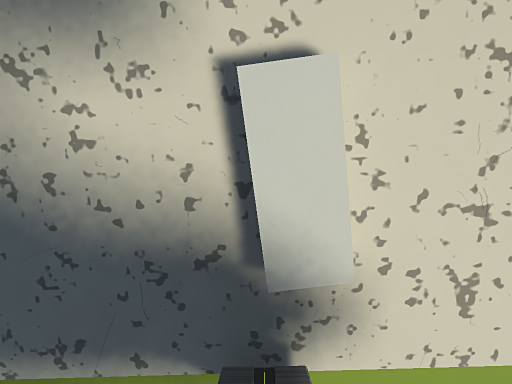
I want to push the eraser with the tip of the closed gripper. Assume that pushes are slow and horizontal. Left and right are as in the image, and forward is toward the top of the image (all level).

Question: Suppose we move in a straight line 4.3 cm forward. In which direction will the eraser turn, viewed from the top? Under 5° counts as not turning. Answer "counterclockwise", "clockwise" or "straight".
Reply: clockwise
